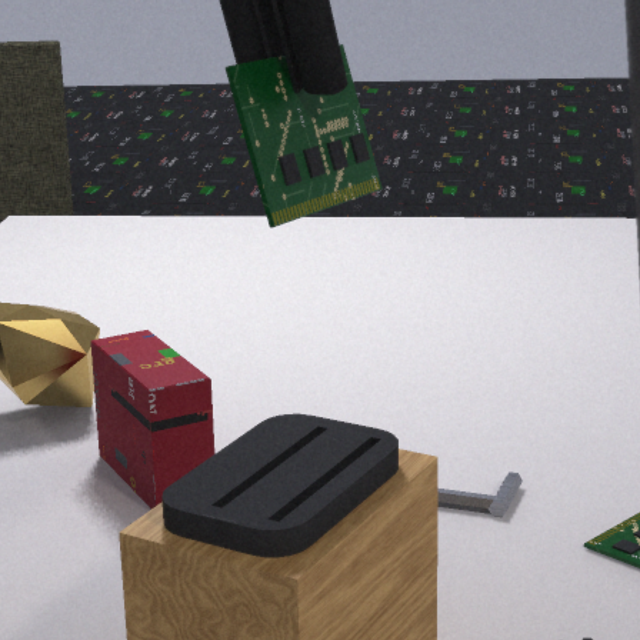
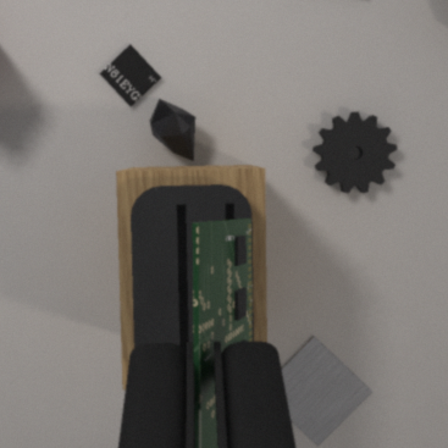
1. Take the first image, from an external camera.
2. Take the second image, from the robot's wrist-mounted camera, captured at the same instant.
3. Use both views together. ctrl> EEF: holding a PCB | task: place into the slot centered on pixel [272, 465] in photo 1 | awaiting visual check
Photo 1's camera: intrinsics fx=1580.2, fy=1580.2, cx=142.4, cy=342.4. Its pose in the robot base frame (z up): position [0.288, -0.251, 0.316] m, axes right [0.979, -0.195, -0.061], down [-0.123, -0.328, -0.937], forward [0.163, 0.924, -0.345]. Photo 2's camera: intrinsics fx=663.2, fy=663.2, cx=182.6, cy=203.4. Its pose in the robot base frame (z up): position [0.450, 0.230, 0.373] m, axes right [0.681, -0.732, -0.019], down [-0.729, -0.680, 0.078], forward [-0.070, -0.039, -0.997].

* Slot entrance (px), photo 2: (183, 285)
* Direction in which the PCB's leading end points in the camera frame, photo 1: [0.28, 0.96, 0.09]
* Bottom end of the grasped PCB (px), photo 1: (329, 207)
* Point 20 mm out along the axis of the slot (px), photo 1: (270, 407)
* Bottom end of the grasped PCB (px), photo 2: (249, 333)
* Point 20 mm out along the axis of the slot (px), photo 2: (182, 295)
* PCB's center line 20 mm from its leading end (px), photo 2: (230, 348)
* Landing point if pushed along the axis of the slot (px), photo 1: (334, 473)
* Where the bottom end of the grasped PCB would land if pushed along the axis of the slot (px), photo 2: (232, 276)
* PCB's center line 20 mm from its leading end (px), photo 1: (311, 142)
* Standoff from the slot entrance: 87 mm
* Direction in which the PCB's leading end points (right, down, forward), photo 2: [0.34, 0.00, 0.94]
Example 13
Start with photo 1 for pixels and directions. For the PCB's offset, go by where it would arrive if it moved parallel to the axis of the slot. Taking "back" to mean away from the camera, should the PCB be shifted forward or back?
back
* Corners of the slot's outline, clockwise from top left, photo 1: (211, 505), (317, 426), (328, 428), (222, 508)
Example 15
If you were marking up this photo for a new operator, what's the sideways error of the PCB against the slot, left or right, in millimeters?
Right, 20 mm
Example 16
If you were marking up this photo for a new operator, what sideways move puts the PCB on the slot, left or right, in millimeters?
Left, 20 mm
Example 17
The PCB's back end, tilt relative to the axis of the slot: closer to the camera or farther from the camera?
Farther
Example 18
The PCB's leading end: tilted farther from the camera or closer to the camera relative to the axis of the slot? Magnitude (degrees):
14° closer
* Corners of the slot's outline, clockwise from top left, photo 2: (176, 204), (186, 204), (189, 365), (180, 365)
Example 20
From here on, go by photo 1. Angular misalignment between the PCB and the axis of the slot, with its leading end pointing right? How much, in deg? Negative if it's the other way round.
14
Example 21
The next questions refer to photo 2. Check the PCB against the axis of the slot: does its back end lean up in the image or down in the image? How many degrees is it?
4° up
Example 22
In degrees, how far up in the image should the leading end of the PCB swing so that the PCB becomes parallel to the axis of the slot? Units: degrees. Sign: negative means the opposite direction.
4
